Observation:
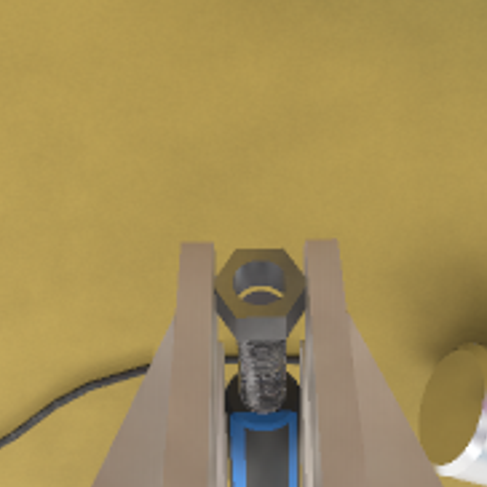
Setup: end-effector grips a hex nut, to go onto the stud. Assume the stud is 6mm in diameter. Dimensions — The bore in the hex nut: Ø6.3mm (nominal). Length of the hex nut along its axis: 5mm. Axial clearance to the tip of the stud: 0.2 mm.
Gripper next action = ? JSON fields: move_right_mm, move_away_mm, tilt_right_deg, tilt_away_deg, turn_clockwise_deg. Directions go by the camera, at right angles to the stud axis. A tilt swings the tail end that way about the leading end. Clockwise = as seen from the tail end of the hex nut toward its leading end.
{"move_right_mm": 0.0, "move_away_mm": -0.2, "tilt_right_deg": 0, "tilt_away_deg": 0, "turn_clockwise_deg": 0}
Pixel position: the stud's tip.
[260, 309]
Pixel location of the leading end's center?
[260, 307]
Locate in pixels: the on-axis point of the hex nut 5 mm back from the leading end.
[260, 283]
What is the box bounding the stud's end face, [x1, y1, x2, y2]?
[236, 289, 285, 330]
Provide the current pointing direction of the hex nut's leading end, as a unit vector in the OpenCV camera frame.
[0.06, 0.58, 0.81]
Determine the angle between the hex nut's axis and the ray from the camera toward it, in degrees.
35
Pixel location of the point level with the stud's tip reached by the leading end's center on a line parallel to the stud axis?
[260, 308]
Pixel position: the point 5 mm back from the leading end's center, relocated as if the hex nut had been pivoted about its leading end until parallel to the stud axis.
[260, 283]
